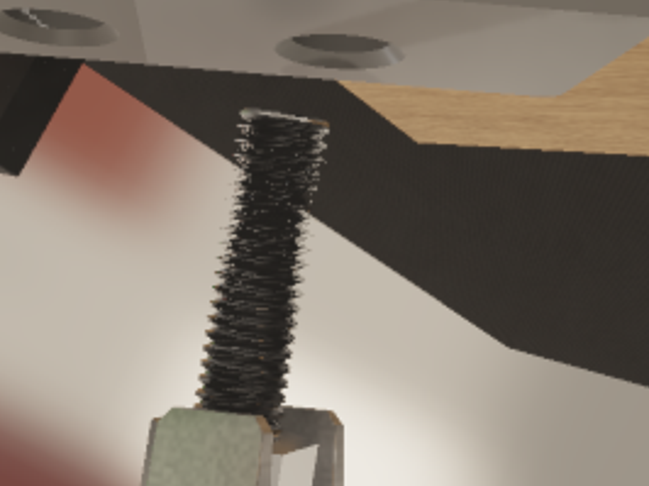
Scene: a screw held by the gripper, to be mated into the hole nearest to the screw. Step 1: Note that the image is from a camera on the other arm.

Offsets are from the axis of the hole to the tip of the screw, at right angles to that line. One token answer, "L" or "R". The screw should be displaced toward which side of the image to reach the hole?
R
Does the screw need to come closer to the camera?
Yes.
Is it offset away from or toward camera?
Away
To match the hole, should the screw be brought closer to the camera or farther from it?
Closer
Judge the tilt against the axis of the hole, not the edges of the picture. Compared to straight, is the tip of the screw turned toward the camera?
Yes
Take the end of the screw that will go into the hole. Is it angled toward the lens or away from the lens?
Toward the lens
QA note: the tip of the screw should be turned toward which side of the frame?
Left
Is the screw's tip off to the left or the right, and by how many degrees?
The right, 5°
